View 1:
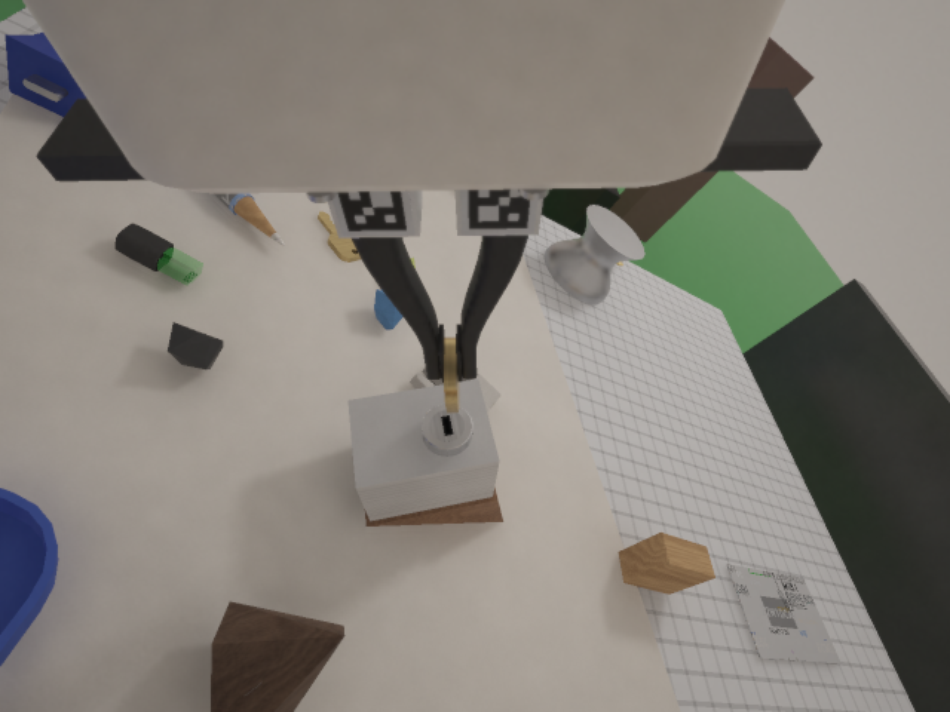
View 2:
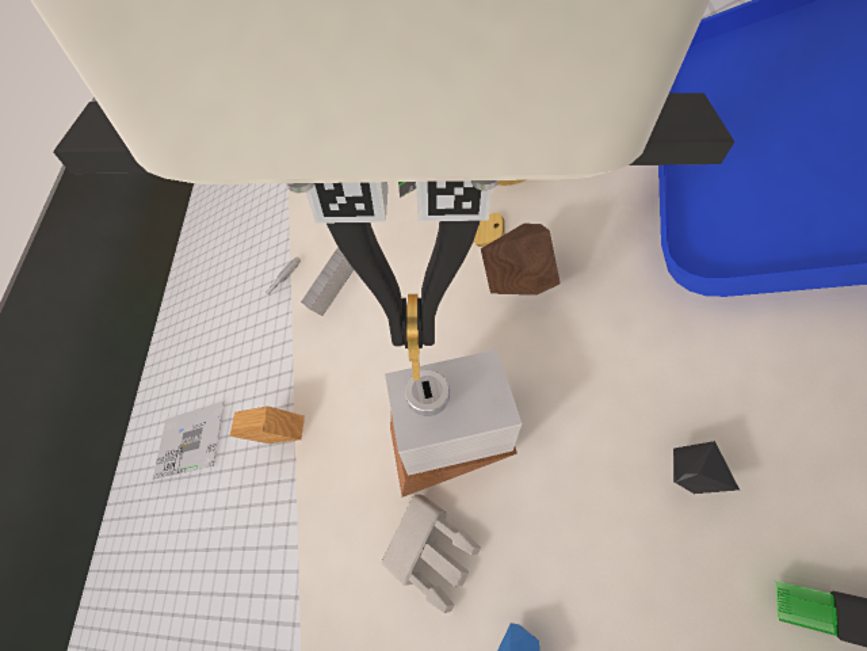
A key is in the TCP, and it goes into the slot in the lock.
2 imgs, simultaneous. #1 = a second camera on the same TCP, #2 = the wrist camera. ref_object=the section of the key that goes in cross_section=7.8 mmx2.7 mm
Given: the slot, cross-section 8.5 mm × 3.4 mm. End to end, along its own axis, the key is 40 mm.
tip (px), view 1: x=455, y=401
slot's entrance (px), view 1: x=447, y=425
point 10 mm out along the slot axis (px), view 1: x=447, y=413
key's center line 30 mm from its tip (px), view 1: x=451, y=374
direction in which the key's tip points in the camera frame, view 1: [0.00, 0.36, 0.93]
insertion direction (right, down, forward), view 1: [-0.04, 0.57, 0.82]
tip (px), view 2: x=416, y=377
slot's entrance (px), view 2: x=427, y=389
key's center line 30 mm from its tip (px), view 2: x=413, y=326
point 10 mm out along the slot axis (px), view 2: x=425, y=380
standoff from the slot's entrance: 16.0 mm
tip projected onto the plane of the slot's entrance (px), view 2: x=419, y=393
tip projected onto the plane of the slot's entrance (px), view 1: x=455, y=421
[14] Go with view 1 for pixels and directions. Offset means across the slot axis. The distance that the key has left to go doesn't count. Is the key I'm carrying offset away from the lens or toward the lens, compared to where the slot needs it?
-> It's offset away from the lens.
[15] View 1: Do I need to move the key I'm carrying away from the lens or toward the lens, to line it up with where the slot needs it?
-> I need to move it toward the lens.
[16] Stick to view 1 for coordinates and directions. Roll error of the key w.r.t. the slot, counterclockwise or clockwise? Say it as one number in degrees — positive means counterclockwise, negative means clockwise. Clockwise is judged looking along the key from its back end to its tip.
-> -11
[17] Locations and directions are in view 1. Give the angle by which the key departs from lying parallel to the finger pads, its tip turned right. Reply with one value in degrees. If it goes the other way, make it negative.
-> 0
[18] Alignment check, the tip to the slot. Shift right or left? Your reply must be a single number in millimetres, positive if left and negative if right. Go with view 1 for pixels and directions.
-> 3.3
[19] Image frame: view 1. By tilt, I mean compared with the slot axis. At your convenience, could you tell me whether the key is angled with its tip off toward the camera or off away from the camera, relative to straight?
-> Away
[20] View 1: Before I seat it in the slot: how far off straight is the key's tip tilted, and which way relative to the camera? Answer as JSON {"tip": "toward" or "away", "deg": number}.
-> {"tip": "away", "deg": 13}
